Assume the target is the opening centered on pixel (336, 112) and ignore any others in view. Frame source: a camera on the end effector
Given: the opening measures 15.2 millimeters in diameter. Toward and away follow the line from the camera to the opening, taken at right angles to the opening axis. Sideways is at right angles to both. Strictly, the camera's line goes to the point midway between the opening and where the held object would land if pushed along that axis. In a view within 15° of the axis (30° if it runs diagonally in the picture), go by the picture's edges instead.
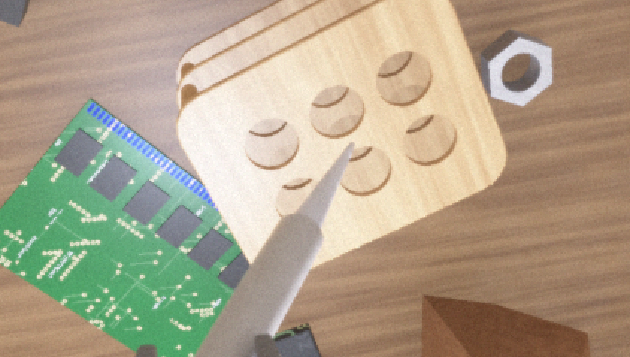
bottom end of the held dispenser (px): [352, 144]
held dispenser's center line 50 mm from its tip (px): [293, 245]
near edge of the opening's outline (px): [326, 88]
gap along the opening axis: 5 mm
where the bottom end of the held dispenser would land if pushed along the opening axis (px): [349, 137]

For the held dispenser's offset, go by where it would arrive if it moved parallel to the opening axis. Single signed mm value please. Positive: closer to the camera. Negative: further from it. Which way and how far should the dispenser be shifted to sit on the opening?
8

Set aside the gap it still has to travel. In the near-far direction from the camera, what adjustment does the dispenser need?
Move it nearer the camera.
